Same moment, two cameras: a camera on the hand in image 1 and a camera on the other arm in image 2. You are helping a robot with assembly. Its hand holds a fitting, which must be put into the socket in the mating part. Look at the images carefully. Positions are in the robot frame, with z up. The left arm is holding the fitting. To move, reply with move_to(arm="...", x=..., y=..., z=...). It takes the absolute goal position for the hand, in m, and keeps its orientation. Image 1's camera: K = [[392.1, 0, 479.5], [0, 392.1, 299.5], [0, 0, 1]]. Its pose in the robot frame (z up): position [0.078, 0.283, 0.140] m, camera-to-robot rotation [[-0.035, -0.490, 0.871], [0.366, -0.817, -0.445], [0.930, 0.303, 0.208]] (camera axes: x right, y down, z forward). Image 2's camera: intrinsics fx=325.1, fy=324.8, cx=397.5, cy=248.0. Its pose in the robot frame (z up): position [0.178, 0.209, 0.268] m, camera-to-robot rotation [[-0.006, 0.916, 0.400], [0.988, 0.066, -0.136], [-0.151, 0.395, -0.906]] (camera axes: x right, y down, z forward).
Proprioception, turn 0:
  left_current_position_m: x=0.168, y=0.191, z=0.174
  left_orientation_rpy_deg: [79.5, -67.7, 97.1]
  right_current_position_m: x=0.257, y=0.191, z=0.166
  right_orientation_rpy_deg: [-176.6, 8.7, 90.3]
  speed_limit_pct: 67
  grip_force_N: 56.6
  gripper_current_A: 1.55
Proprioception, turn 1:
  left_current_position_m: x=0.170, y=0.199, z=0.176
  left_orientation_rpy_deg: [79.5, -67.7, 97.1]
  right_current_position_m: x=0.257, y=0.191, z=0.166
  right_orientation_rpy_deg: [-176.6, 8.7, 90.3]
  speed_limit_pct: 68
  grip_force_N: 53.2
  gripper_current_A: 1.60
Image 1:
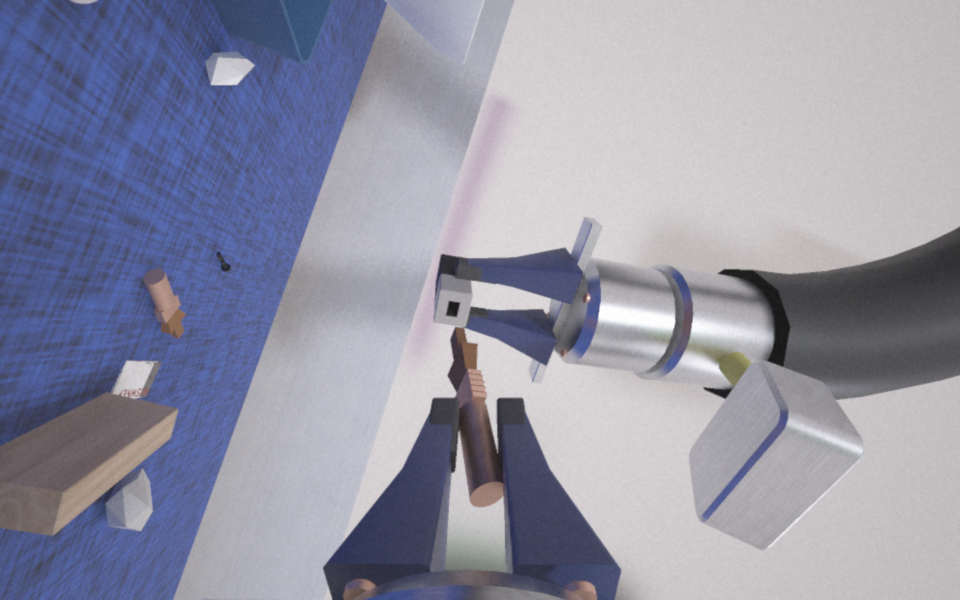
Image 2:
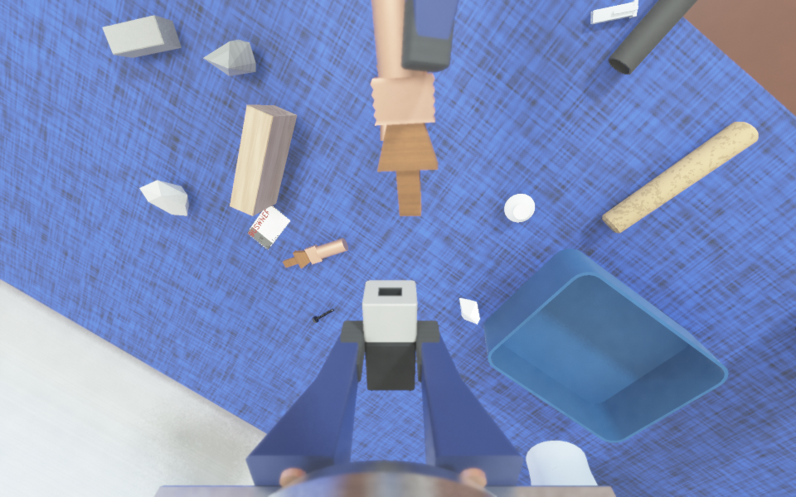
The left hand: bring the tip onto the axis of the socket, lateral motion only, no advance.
move_to(arm="left", x=0.170, y=0.192, z=0.177)
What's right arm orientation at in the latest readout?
[-176.6, 8.7, 90.3]
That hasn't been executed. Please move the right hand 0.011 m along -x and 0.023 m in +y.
move_to(arm="right", x=0.246, y=0.214, z=0.166)
